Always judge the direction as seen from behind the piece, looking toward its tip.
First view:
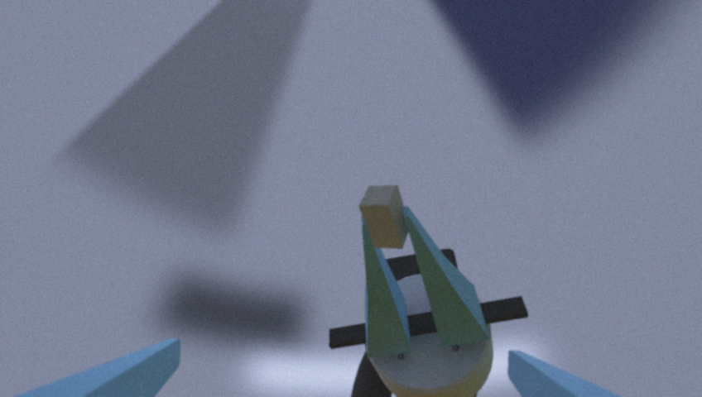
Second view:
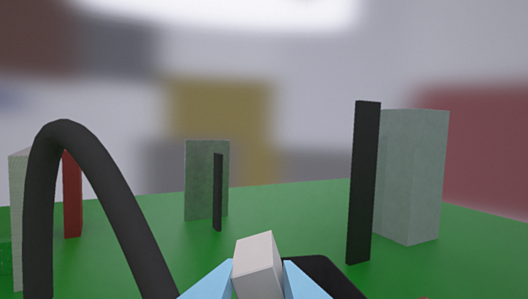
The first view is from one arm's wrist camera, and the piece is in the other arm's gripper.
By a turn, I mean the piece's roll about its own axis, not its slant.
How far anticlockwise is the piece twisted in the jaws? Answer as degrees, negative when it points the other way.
19
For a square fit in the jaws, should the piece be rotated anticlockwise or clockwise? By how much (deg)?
clockwise, 19°
